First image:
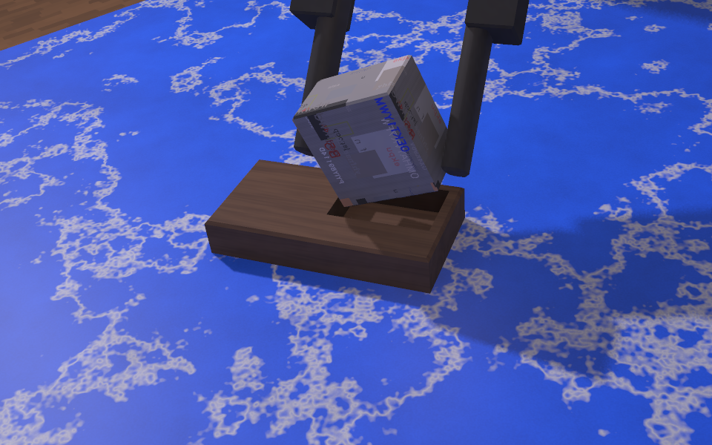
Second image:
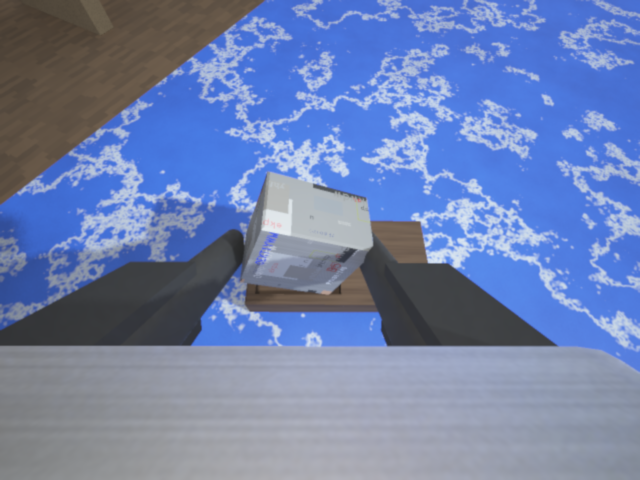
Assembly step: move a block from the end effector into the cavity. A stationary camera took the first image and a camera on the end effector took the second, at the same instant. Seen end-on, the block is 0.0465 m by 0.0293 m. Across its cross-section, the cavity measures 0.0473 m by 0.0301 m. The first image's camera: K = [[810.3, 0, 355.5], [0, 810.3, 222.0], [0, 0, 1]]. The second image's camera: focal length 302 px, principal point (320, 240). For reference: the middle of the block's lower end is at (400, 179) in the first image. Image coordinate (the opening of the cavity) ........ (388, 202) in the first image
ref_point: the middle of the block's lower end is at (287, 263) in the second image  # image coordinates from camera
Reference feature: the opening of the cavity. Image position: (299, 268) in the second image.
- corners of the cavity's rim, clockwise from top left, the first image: (351, 177), (449, 190), (429, 230), (326, 214)
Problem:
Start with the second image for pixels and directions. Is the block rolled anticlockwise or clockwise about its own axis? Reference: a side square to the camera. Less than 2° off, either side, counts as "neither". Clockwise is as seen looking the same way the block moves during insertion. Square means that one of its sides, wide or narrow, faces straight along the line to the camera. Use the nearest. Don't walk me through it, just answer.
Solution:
anticlockwise
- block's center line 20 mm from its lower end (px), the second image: (298, 245)
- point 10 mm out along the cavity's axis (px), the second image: (298, 261)
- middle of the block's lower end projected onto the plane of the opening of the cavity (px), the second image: (288, 272)
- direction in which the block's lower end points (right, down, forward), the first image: [0.45, 0.75, 0.49]
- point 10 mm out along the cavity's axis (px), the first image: (386, 184)
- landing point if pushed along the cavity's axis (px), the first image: (402, 201)
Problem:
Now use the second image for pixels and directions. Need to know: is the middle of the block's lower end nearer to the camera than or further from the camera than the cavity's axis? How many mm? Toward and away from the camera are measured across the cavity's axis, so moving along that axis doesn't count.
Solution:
1.1 mm nearer
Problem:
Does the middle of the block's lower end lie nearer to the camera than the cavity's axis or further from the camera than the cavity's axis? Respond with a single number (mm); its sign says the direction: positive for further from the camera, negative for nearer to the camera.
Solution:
-1.1
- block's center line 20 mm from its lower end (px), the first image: (381, 142)
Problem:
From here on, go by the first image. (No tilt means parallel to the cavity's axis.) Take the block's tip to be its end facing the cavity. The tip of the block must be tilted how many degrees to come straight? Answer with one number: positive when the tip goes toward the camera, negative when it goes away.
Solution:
-3°
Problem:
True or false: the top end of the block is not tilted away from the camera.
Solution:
False
